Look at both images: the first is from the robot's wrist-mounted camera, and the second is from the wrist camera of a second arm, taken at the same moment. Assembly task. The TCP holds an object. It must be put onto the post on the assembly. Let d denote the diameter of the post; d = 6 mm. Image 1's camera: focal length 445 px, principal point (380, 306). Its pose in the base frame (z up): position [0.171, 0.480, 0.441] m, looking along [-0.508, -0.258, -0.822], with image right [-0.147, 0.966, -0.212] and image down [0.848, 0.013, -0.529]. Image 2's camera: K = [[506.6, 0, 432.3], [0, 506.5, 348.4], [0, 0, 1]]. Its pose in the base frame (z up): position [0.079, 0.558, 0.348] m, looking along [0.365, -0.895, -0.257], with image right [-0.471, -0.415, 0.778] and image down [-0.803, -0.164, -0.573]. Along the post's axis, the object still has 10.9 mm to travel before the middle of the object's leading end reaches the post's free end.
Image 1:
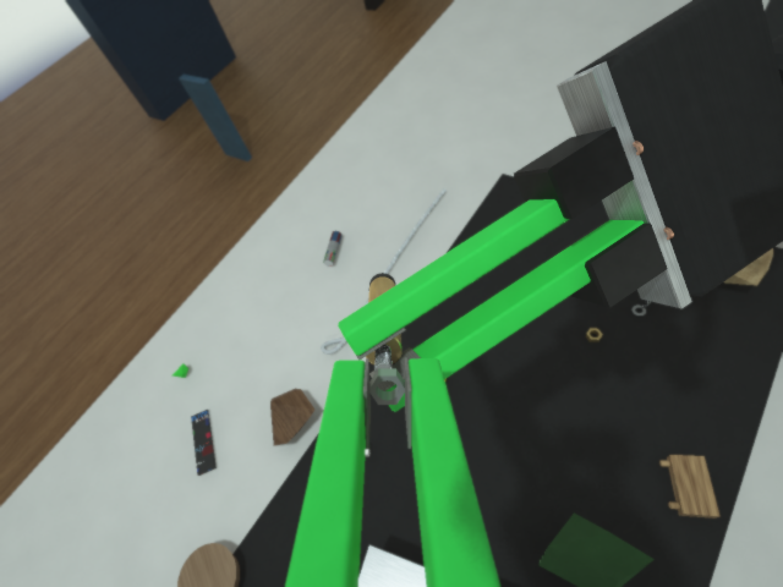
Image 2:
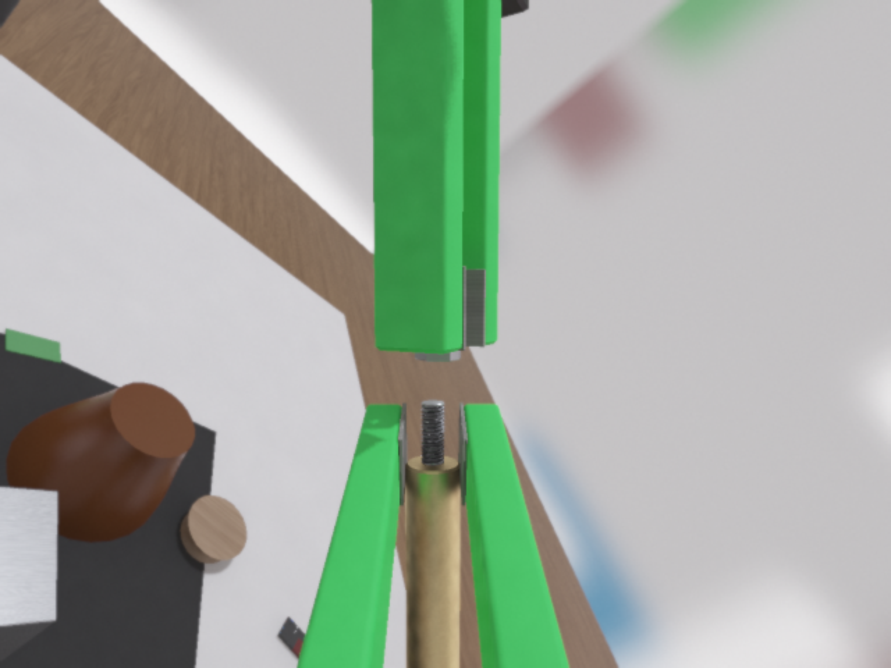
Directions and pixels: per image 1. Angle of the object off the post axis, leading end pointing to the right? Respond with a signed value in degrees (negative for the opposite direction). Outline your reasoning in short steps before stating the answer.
Leading end at (387, 382)
10 mm back along its center line: (387, 399)
If it were straight, that would be at (387, 399)
The difference has a component of 0.4 px to the left
At about 3.5 px/mm, that's 0.4 / 3.5 = 0.1 mm
Its rear end leans asin(0.1 / 10) = 1° that way, so its leading end points to the right
Final answer: 1
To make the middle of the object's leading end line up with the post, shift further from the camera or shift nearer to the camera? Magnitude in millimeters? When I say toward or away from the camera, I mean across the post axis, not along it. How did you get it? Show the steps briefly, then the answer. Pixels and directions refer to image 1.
Image 1: leading end at (387, 382), post at (383, 371)
Image 2: leading end at (437, 359), post at (432, 402)
Let g be the gap along the axis, d the offset away from image 1's camera, and s the offset to the right in image 1
s ≈ 1.2 mm
In image 1 it looks 3.3 mm out along the axis: 0.47 g + 0.88 d - 0.01 s = 3.3
In image 2 it looks 10.3 mm out along the axis: 0.98 g + 0.09 d - 0.17 s = 10.3
Solving: g = 10.9 mm, d = -2.1 mm
Final answer: further, 2.1 mm
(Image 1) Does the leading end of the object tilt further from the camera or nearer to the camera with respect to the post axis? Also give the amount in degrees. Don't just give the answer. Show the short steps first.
Leading end at (387, 382)
10 mm back along its center line: (387, 399)
If it were straight, that would be at (387, 399)
The difference has a component of 0.0 px further from the camera
At about 3.04 px/mm, that's 0.0 / 3.04 = 0.0 mm
Its rear end leans asin(0.0 / 10) = 0° that way
Final answer: 0°
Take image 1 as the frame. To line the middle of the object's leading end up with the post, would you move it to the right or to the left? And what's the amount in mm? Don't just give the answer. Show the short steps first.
Leading end at (387, 382), post at (383, 371)
Gap along the axis ≈ 10.9 mm
Pushed straight on, it lands at (386, 365)
Its miss has a component of 3.6 px to the right
Scale that way ≈ 3.02 px/mm
Offset = 3.6 / 3.02 = 1.2 mm
Final answer: left, 1.2 mm
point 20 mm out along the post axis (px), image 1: (383, 403)
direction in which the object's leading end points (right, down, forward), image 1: [0.01, -0.34, 0.94]
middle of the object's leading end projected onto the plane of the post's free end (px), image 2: (437, 403)
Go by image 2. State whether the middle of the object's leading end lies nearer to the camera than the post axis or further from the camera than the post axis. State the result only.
nearer
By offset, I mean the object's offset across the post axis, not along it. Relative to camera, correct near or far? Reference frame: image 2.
Far
